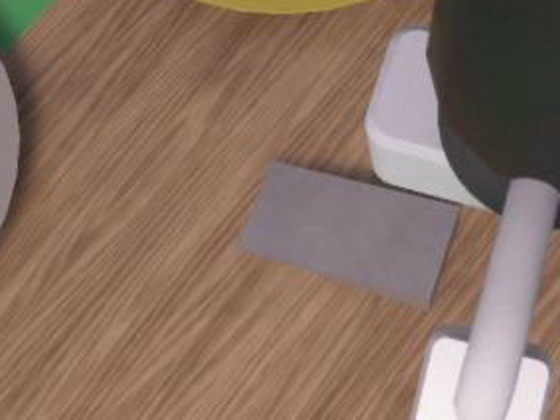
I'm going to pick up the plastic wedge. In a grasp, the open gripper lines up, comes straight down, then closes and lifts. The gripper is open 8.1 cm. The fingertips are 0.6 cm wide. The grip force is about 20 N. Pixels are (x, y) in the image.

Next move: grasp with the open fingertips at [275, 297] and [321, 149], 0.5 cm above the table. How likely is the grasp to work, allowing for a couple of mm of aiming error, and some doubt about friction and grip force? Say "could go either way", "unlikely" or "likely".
likely
